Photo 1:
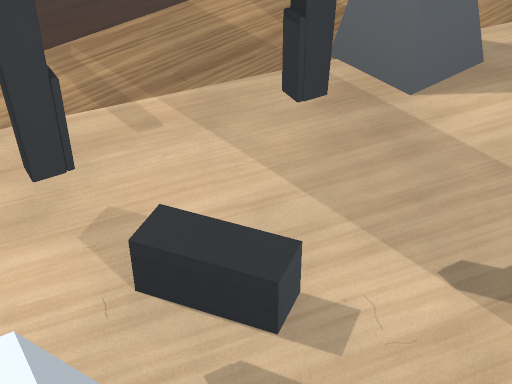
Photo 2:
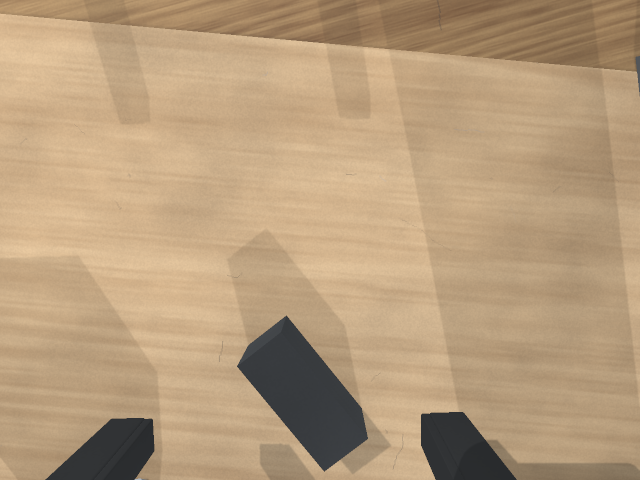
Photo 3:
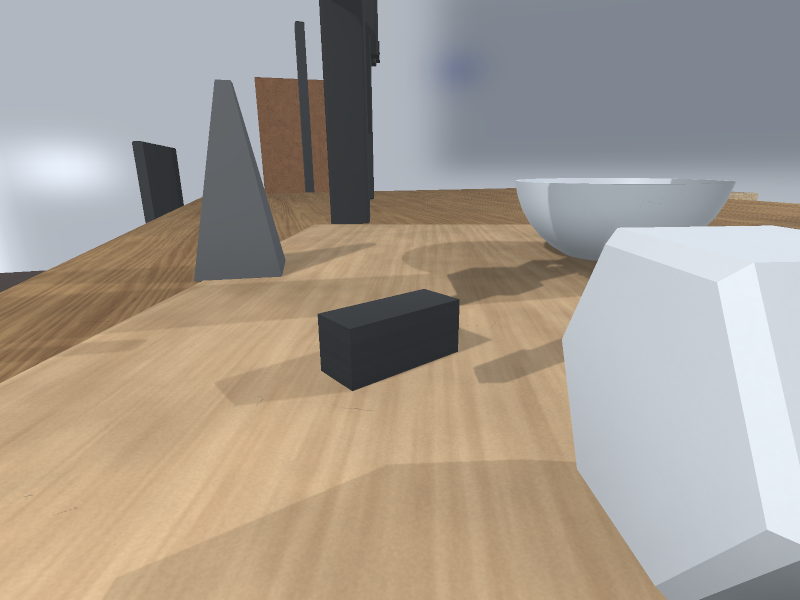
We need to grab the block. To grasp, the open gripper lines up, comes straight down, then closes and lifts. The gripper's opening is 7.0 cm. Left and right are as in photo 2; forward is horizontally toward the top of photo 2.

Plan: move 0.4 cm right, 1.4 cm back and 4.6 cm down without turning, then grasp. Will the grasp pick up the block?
Yes.

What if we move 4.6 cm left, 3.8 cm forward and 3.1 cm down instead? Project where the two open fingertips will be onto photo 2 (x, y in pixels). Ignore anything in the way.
(53, 273) and (261, 269)
